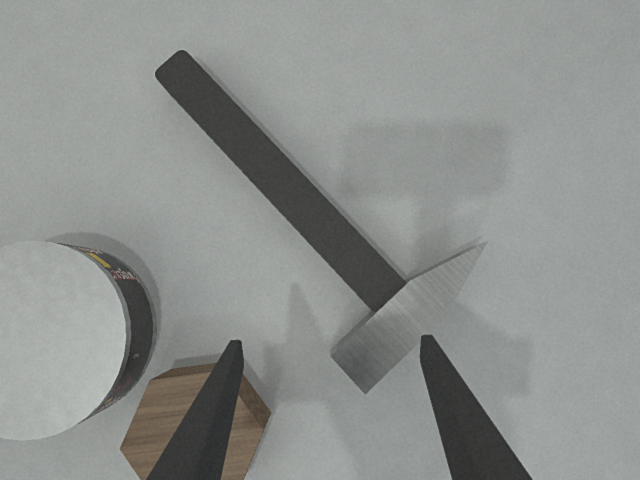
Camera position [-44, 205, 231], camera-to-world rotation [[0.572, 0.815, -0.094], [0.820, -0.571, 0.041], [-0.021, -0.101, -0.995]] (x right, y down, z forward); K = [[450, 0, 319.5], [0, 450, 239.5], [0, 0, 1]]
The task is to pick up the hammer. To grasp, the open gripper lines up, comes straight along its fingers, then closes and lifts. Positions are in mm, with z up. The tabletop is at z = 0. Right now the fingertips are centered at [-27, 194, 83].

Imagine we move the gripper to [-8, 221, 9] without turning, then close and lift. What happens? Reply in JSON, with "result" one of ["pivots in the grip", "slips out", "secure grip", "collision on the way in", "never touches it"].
{"result": "collision on the way in"}
